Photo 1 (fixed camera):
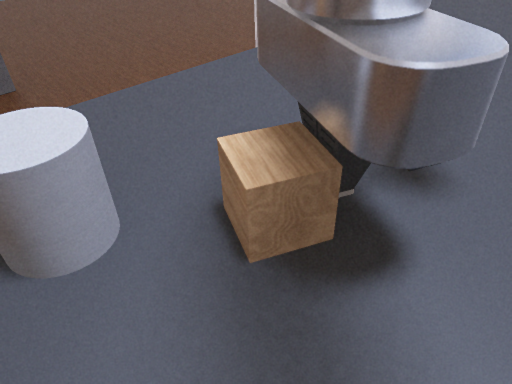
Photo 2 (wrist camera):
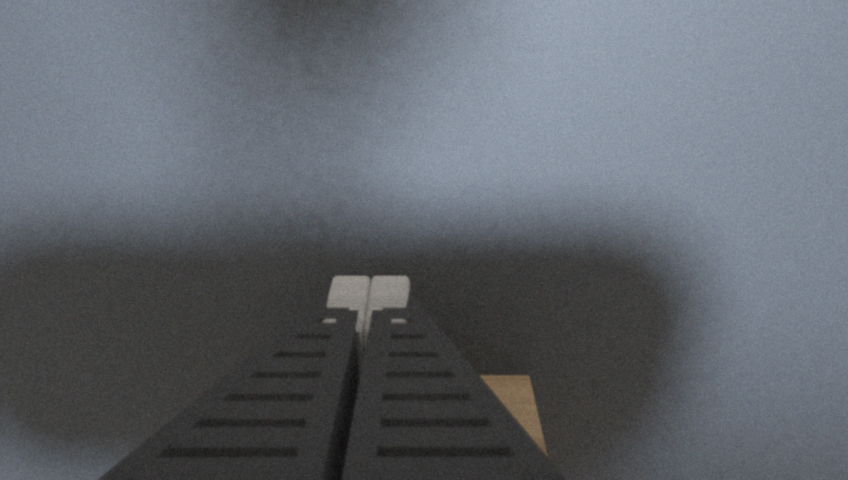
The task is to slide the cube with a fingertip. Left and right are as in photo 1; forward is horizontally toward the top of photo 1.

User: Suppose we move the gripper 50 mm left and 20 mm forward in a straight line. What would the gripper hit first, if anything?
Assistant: The cube
